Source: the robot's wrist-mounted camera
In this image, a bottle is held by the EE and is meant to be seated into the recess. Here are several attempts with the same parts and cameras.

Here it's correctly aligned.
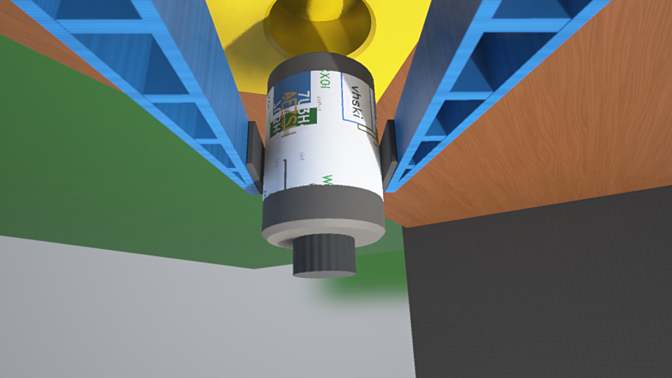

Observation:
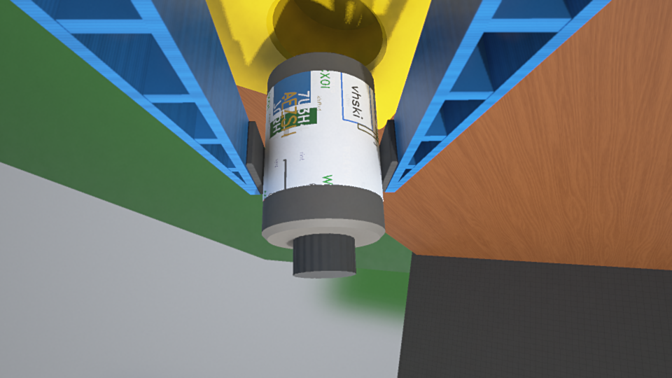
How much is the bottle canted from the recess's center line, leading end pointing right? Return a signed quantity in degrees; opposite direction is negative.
-12.4
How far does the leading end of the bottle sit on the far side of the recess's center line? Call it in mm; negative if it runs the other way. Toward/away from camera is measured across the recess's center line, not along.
9
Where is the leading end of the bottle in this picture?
(321, 84)
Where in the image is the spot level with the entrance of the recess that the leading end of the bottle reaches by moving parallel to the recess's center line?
(328, 55)
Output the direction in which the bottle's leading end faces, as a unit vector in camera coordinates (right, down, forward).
[-0.03, -0.94, 0.34]

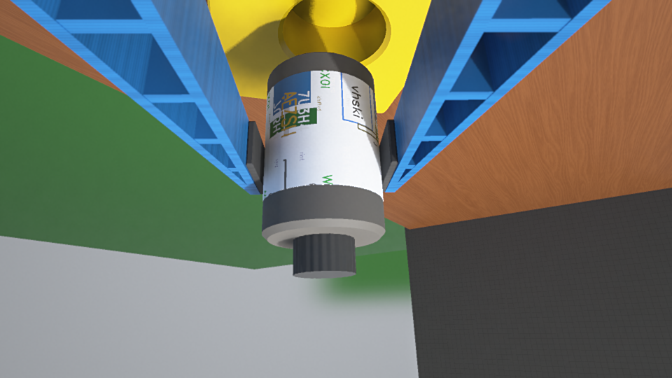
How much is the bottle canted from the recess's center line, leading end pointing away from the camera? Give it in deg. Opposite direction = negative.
0.0
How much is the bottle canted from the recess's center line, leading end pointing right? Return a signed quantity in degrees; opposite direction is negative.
0.0
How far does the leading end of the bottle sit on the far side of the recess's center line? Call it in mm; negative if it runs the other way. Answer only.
-1
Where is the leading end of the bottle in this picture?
(321, 84)
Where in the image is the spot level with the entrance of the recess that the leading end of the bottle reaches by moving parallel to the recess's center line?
(320, 37)
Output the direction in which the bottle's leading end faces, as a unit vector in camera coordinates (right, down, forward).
[-0.03, -0.94, 0.34]

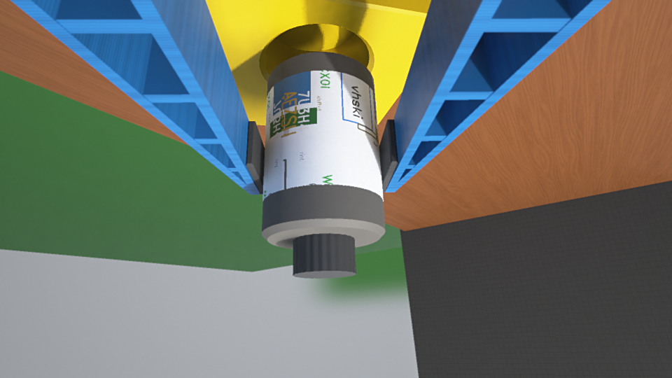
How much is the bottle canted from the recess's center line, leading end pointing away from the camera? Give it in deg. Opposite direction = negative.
0.2
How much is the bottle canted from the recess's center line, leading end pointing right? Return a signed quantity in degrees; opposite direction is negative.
2.2
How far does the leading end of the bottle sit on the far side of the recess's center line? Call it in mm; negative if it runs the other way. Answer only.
-3
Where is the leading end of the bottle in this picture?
(321, 84)
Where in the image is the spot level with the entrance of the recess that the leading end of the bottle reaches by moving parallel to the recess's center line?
(319, 62)
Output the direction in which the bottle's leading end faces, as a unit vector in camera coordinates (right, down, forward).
[-0.03, -0.94, 0.34]

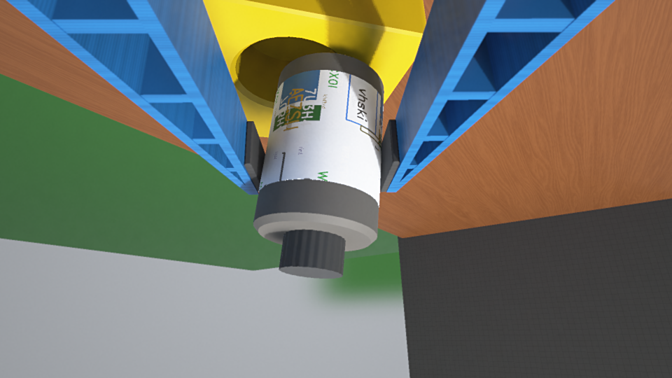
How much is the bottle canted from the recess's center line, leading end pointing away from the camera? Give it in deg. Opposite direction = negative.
2.2
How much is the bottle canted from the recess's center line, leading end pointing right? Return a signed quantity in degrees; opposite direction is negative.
6.8
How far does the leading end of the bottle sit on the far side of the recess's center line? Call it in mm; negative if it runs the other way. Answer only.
0
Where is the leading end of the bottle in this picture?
(331, 86)
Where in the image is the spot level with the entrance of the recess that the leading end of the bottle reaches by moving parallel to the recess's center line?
(331, 80)
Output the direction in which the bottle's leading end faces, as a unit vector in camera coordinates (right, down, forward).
[0.09, -0.92, 0.38]

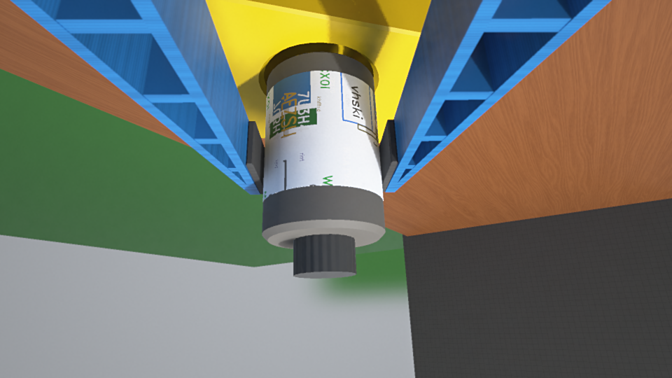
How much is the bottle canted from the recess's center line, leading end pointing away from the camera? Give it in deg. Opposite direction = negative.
0.0
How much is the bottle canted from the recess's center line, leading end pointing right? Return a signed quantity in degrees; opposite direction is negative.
-0.2
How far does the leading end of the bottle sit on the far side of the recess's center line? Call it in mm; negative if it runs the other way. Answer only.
0
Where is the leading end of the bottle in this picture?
(320, 84)
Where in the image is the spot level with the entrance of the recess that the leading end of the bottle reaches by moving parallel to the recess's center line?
(320, 83)
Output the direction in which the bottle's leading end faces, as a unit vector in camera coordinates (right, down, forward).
[-0.03, -0.94, 0.33]

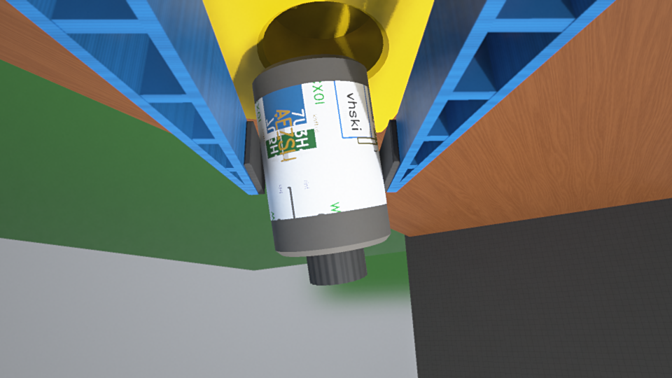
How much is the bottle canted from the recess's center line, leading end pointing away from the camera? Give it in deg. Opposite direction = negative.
-17.5
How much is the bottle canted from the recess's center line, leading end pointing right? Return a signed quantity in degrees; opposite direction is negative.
-7.4
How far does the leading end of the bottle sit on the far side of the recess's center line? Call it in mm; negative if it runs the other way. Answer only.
4
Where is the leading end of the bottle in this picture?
(309, 76)
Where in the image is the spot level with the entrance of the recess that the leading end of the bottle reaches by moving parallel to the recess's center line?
(309, 61)
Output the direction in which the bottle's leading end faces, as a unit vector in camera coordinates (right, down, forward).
[-0.14, -0.99, 0.03]

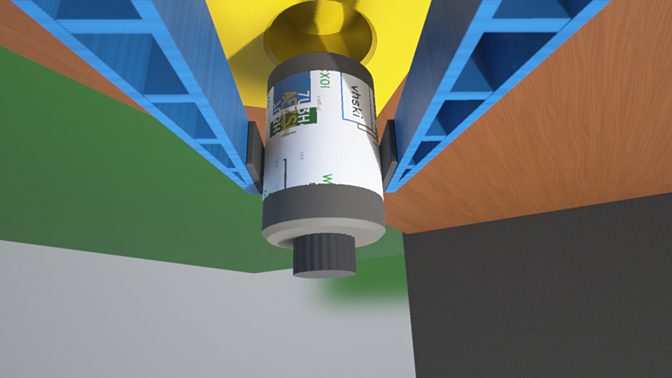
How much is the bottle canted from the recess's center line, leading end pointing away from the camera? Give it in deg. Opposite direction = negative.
-0.1
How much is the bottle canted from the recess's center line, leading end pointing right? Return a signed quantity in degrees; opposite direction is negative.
-0.1
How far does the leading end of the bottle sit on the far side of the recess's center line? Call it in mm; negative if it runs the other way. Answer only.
0
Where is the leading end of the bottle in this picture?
(320, 84)
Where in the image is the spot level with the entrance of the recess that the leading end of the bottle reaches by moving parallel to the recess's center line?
(320, 45)
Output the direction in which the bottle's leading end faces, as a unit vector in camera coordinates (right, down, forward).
[-0.03, -0.94, 0.34]
